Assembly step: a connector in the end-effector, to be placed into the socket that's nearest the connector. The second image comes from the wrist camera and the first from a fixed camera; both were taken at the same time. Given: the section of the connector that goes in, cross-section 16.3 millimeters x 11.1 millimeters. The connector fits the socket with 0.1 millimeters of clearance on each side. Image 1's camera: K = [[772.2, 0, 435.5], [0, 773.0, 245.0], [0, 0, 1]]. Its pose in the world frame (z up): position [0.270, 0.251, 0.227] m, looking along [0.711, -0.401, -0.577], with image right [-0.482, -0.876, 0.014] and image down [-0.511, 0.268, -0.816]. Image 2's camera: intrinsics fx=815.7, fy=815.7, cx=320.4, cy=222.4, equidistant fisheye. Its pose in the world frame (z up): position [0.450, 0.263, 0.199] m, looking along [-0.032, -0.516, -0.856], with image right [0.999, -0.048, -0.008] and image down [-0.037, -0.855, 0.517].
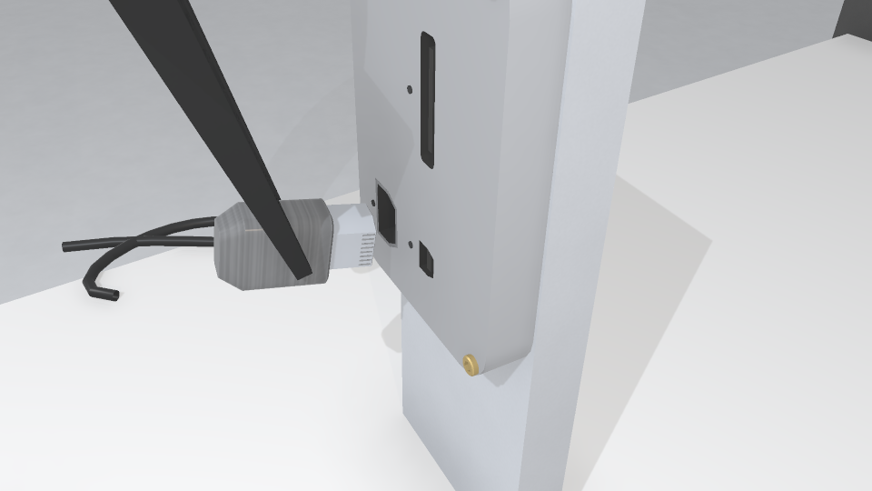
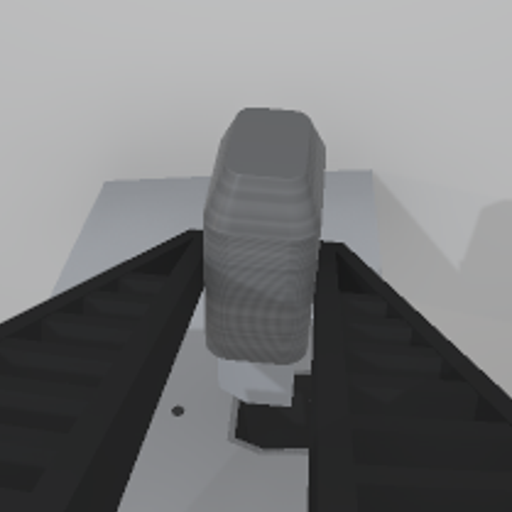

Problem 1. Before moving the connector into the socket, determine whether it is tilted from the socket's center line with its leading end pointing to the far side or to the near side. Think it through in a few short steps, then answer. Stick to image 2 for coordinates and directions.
If it were straight, the connector would be seen about 50° from end-on
It's seen about 40° from end-on
Its rear end leans 50 - 40 = 10° to the near side, so its leading end points to the far side
Answer: far side
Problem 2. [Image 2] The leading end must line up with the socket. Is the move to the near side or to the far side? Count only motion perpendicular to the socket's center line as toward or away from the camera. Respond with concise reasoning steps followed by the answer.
Image 2: leading end at (258, 362), socket at (273, 410)
Image 1: leading end at (368, 238), socket at (386, 217)
Let g be the gap along the axis, d the offset away from image 2's camera, and s the offset to the right in image 2
s ≈ -1.4 mm
In image 2 it looks 7.7 mm out along the axis: 0.72 g + 0.69 d + 0.01 s = 7.7
In image 1 it looks 4.3 mm across the axis (down is positive): 0.89 d - 0.46 s = 4.3
Solving: g = 6.8 mm, d = 4.1 mm
Answer: near side
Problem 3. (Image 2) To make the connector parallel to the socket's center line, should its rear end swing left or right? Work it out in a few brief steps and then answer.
Leading end at (258, 362)
30 mm back along its center line: (266, 214)
If it were straight, that would be at (238, 194)
The difference has a component of 24.5 px right
At about 7.53 px/mm, that's 24.5 / 7.53 = 3.3 mm
Its rear end leans asin(3.3 / 30) = 6° that way, so its leading end points left
Answer: left
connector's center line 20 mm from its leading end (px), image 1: (298, 242)
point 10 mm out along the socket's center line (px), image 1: (354, 226)
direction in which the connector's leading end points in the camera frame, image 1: [0.92, -0.07, 0.39]
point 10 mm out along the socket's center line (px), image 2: (268, 363)
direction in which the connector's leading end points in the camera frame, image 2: [-0.08, 0.76, 0.64]
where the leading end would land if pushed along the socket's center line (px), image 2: (262, 394)
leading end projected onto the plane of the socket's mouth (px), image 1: (390, 231)
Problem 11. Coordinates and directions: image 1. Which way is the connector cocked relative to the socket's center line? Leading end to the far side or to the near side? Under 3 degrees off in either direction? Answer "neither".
neither
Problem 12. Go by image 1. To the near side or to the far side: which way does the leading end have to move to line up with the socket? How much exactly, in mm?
0.7 mm to the near side
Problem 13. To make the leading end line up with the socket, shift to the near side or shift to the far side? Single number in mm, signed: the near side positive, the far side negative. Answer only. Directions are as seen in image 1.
0.7
